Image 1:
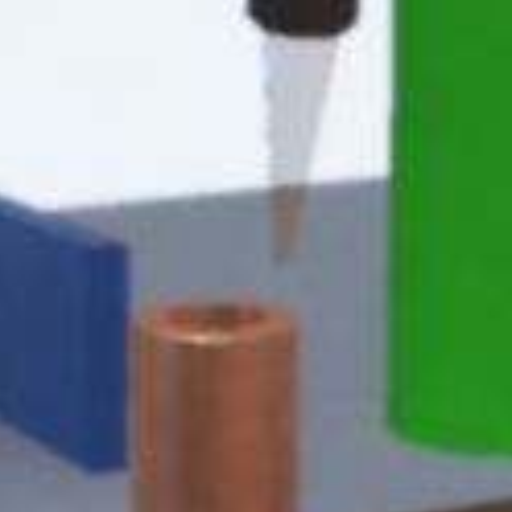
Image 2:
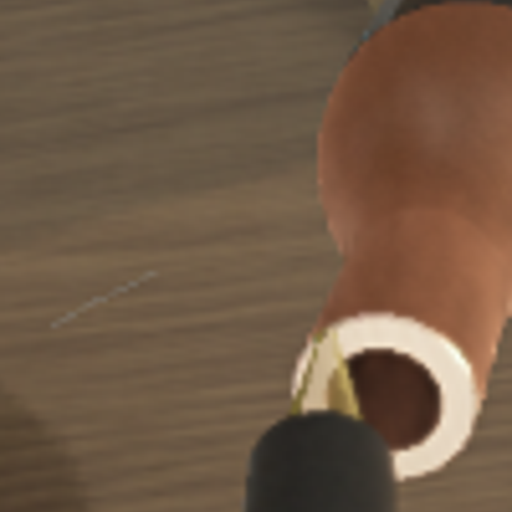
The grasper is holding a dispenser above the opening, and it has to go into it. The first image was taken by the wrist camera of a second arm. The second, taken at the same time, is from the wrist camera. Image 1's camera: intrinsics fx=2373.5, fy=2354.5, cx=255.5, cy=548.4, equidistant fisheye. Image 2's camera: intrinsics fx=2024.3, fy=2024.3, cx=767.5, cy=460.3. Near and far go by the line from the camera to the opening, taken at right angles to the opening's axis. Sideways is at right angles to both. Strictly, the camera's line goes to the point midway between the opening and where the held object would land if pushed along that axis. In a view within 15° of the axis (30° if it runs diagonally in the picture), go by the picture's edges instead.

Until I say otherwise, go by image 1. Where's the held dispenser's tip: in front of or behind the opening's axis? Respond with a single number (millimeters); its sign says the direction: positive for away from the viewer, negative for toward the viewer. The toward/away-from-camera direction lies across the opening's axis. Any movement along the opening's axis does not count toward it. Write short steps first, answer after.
Image 1: tip at [281, 263], opening at [213, 316]
Image 2: tip at [327, 335], opening at [384, 400]
Let g be the gap along the axis, d the offset away from image 1's camera, and s the offset to the right in image 1
s ≈ 6.7 mm
In image 1 it looks 5.3 mm out along the axis: 0.97 g + 0.23 d = 5.3
In image 2 it looks -6.6 mm across the axis (right is positive): -1.0 d - 0.04 s = -6.6
Solving: g = 4.0 mm, d = 6.3 mm
Answer: 6.3

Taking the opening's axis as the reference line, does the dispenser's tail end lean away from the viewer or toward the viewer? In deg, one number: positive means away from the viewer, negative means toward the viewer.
-9

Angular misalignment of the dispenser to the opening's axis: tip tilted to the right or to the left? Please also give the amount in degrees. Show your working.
Tip at [281, 263]
20 mm back along its center line: [296, 76]
If it were straight, that would be at [281, 68]
The difference has a component of 14.3 px to the right
At about 10.19 px/mm, that's 14.3 / 10.19 = 1.4 mm
Its tail end leans asin(1.4 / 20) = 4° that way, so its tip points to the left
Answer: left, 4°

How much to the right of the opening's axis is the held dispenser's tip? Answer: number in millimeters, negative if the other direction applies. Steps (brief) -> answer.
Tip at [281, 263], opening at [213, 316]
Gap along the axis ≈ 4.0 mm
Pushed straight in, it lands at [281, 302]
Its miss has a component of 67.4 px to the right
Scale that way ≈ 10.02 px/mm
Offset = 67.4 / 10.02 = 6.7 mm
Answer: 6.7
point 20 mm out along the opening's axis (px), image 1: [213, 117]
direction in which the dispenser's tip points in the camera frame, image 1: [-0.07, 0.88, 0.47]
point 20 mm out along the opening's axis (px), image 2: [344, 510]
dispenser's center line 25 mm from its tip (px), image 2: [322, 467]
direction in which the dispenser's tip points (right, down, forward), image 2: [-0.17, -0.46, 0.87]
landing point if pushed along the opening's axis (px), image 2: [336, 316]

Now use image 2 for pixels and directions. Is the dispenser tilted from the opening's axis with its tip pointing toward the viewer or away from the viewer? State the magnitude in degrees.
away, 5°
